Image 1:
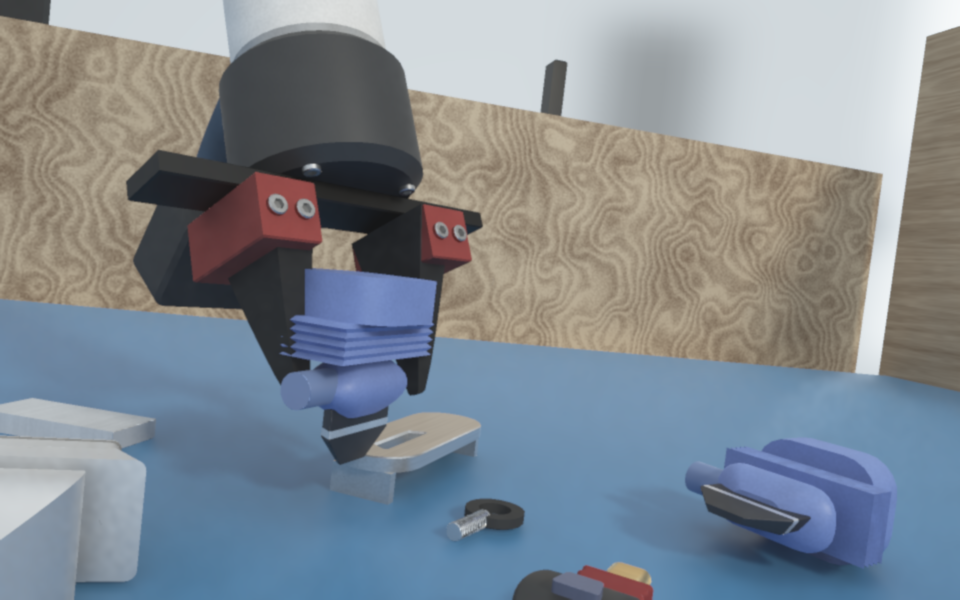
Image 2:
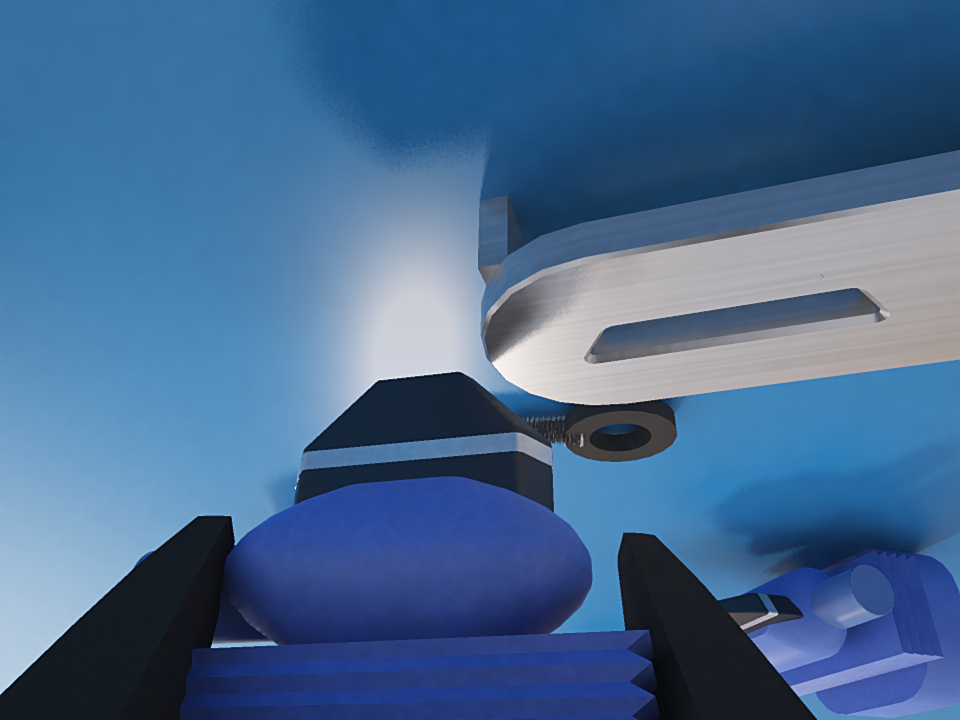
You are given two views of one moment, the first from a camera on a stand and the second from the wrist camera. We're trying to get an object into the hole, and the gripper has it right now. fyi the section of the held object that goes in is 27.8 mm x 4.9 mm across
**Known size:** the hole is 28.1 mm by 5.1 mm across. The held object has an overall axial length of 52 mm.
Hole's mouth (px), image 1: x=400, y=438
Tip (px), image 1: x=349, y=460
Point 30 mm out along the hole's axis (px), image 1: x=410, y=346
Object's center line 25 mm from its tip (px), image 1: x=359, y=371
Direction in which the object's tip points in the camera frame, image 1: [-0.11, 0.99, 0.05]
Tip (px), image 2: x=420, y=380
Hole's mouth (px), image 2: x=729, y=326
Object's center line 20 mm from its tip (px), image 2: x=408, y=559
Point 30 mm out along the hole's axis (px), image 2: x=789, y=645
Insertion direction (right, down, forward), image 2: [0.01, -0.84, 0.54]
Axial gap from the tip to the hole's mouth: 0.1 mm
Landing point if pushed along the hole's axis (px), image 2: x=420, y=379
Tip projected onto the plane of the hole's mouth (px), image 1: x=349, y=460
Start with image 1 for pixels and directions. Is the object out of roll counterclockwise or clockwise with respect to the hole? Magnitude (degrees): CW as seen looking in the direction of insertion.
4 degrees clockwise
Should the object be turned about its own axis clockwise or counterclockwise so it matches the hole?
Counterclockwise
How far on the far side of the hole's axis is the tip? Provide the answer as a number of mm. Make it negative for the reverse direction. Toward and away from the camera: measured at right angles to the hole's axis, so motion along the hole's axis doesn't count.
-29.5
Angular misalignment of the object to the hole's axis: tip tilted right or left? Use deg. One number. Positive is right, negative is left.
0
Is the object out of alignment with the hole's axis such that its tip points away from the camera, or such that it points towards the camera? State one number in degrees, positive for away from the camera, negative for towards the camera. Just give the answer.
0
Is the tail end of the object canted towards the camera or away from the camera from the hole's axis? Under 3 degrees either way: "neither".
neither
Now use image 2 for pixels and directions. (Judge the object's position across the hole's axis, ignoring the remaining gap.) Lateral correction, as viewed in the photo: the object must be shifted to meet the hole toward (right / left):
Right
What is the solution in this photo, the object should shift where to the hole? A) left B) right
B
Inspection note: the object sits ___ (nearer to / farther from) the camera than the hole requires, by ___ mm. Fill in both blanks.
Farther from, 7.1 mm
